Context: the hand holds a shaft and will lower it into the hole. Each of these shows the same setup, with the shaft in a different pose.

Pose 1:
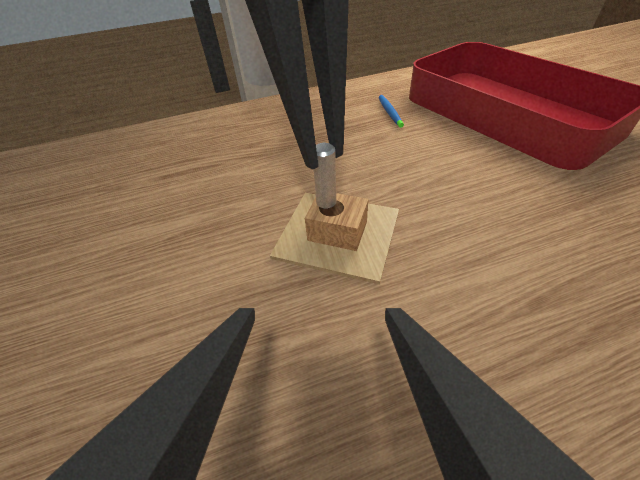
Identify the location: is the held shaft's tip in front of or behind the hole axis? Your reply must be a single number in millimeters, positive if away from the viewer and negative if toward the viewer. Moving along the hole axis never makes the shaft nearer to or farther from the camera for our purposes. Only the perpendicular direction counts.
+5.9

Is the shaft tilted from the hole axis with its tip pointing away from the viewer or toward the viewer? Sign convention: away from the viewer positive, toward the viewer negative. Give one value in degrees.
0

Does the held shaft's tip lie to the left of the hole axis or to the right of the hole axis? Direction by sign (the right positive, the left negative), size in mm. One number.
-4.1

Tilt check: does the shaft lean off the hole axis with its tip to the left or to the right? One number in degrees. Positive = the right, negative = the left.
0
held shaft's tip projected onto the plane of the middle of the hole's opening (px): [326, 203]

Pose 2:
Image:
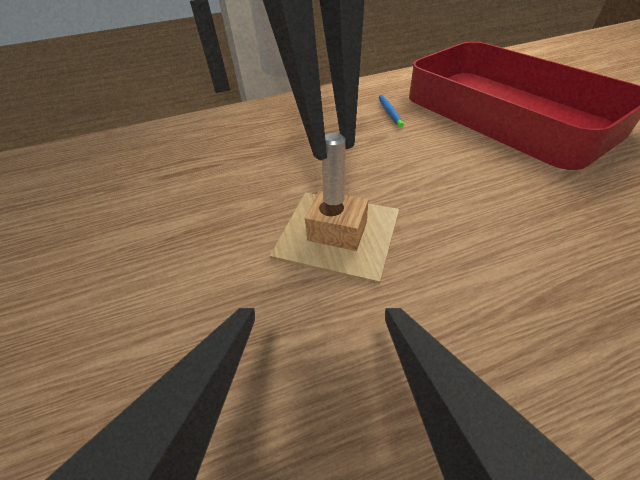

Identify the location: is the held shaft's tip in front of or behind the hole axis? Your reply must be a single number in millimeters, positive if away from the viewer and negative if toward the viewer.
-4.5

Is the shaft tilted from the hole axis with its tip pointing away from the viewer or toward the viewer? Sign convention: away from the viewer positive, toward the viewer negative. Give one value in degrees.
-6

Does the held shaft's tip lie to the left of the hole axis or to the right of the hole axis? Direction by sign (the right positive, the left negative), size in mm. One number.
+2.0

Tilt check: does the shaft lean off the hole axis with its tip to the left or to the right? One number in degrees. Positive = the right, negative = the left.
-1
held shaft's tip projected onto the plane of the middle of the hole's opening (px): [334, 211]

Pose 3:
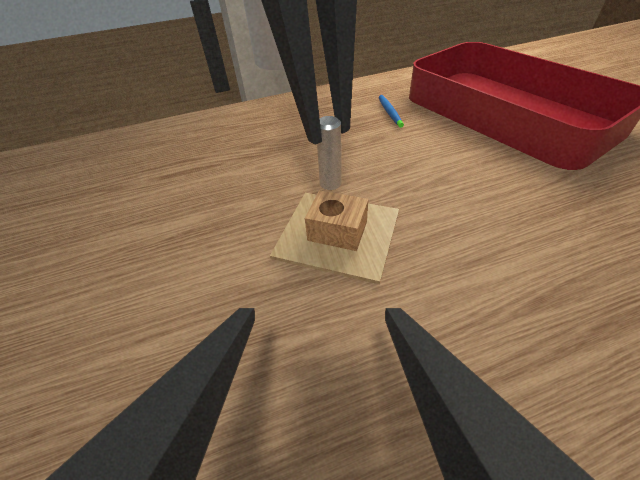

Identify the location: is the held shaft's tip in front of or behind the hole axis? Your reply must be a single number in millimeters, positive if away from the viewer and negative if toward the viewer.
0.0

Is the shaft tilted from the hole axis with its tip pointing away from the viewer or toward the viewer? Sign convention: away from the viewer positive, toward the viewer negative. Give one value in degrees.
0

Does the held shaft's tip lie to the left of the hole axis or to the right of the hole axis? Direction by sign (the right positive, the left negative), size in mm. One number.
0.0

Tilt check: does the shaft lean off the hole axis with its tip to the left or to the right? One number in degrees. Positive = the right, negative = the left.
0
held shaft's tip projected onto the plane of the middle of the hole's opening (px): [331, 207]

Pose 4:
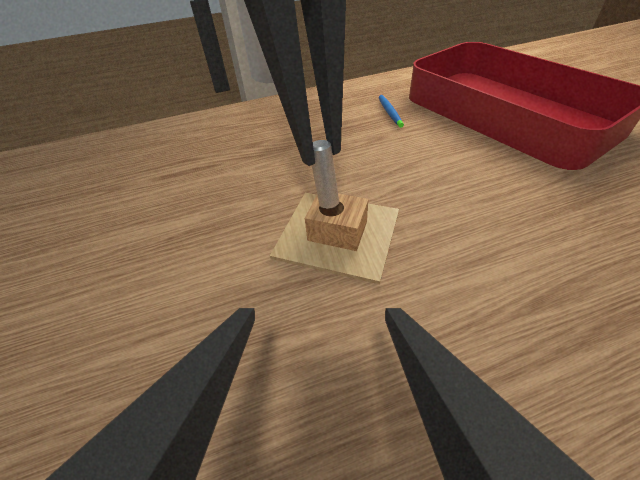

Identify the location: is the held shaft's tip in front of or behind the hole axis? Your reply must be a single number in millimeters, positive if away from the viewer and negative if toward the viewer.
+2.6

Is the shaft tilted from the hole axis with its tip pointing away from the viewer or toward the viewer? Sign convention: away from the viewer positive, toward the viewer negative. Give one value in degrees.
-8

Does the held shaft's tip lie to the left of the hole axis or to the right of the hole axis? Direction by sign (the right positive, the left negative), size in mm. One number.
-1.6

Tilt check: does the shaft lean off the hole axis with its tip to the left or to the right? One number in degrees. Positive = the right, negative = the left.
+6
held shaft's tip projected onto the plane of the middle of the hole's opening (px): [329, 205]

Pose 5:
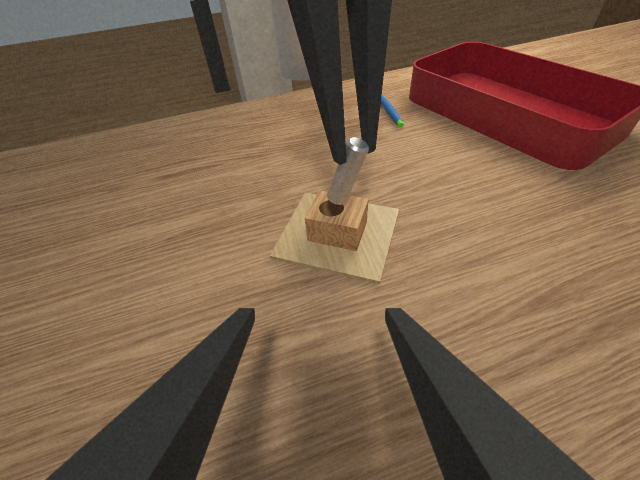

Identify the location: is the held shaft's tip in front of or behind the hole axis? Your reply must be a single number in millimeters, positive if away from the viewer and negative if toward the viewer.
+1.7

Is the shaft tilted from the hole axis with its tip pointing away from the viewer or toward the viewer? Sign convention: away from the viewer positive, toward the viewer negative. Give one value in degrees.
0

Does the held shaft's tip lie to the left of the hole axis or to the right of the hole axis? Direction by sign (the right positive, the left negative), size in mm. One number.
+3.9

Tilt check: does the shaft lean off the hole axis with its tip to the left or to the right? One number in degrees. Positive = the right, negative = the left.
-19
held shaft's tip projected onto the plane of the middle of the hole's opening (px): [336, 206]

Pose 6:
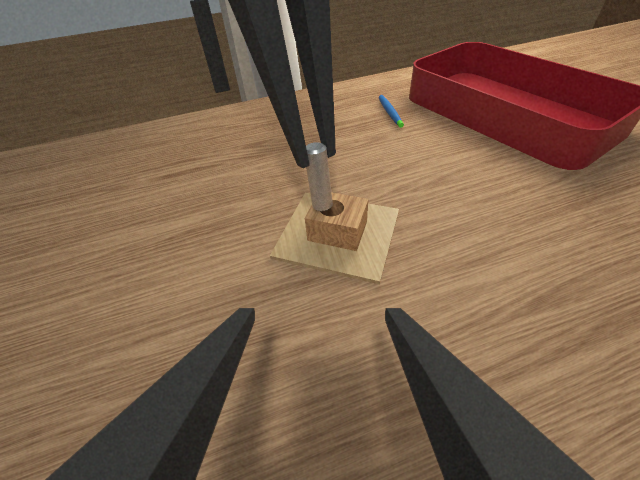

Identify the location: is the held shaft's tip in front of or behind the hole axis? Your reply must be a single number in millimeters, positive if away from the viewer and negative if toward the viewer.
+0.5

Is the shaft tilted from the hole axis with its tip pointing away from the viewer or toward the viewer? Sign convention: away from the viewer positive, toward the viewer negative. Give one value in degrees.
-7

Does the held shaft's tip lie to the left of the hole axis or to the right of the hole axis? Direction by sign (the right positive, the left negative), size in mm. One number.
-7.2

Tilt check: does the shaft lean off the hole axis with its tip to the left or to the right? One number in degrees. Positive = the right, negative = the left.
+4
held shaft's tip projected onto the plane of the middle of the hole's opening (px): [322, 207]

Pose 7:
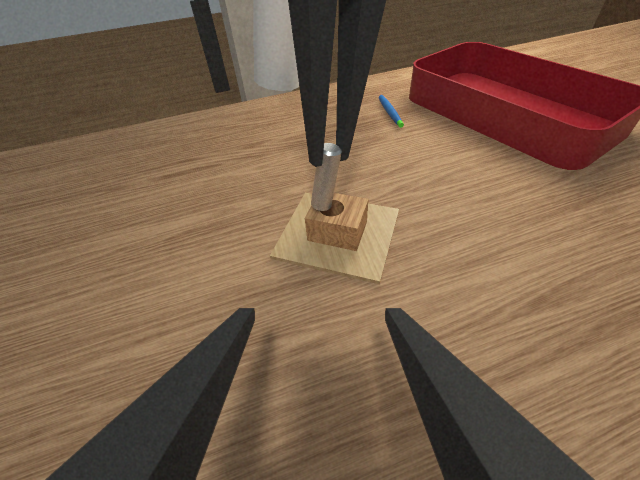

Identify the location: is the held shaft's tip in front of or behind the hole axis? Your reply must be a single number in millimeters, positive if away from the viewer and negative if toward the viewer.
+0.2

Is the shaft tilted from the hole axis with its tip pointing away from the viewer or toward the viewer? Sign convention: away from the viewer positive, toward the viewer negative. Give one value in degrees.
-4

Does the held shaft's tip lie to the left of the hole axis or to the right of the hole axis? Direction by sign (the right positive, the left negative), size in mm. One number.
-8.8

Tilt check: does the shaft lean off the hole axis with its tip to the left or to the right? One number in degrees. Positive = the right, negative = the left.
-11
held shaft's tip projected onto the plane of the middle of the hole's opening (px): [321, 208]

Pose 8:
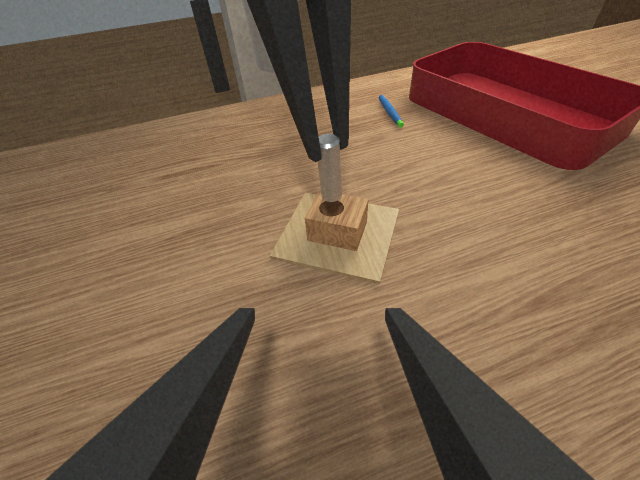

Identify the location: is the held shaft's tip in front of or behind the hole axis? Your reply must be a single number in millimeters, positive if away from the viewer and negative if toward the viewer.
+2.8

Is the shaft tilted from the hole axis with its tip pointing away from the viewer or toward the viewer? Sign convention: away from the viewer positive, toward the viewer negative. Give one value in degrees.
+2

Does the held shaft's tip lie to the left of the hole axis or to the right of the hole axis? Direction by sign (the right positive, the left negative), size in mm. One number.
+0.7

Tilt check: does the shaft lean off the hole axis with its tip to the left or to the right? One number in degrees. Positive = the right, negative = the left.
+2
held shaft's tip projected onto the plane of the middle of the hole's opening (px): [332, 205]
